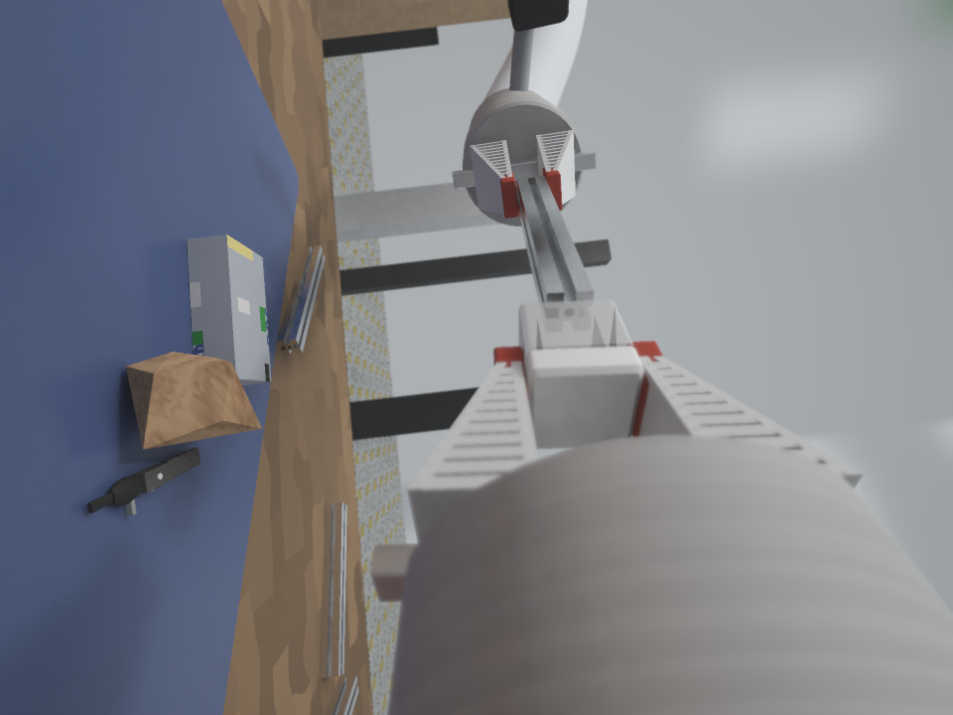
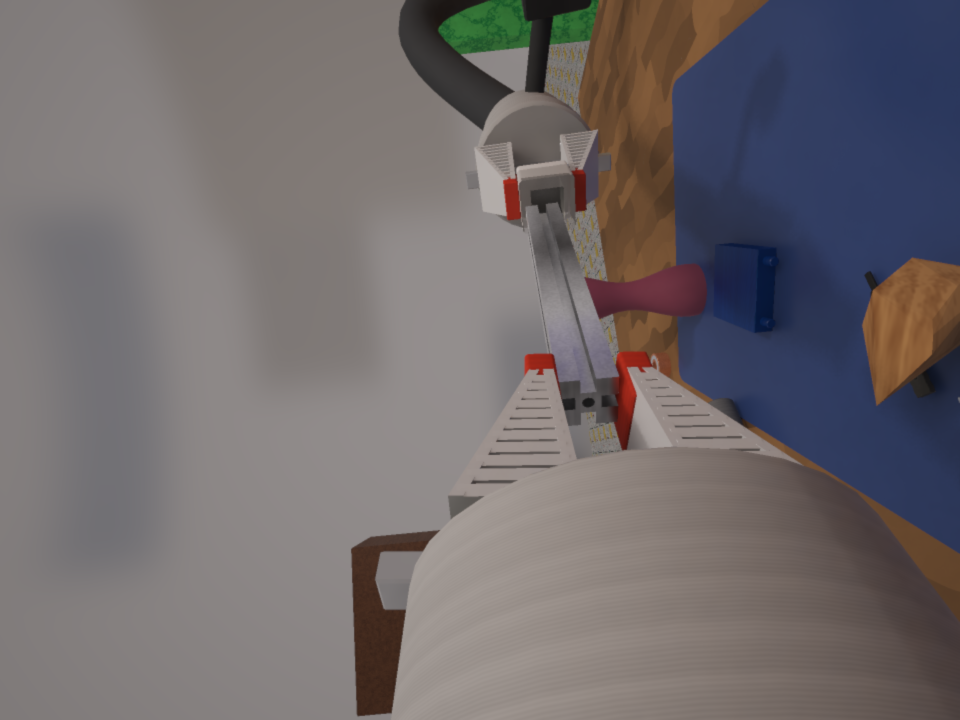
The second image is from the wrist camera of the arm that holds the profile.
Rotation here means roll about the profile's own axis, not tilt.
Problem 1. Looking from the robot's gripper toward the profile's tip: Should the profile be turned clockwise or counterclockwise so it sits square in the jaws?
clockwise
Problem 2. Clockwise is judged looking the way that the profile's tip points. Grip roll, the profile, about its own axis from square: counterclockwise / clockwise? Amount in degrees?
counterclockwise, 5 deg
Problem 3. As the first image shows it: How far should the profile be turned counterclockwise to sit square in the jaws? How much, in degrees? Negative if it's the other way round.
+5
